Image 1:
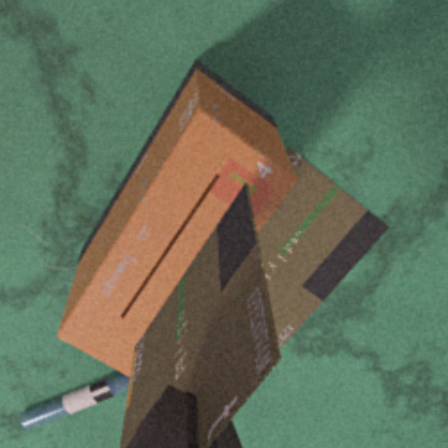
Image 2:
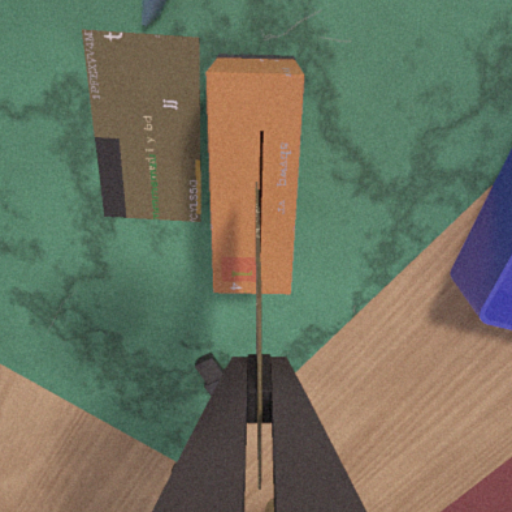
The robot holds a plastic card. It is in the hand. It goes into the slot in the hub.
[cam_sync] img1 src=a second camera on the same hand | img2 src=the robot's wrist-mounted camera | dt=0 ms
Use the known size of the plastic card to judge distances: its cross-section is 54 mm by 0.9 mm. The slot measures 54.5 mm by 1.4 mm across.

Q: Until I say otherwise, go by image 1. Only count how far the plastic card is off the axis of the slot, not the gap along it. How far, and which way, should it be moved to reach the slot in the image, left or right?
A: 6 mm left

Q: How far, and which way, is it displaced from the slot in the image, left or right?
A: 6 mm right

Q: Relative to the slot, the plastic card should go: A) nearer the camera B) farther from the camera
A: B

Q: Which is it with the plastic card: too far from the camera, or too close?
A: Too close to the camera, 7 mm.

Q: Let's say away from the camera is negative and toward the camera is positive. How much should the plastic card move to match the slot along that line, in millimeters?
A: -7 mm
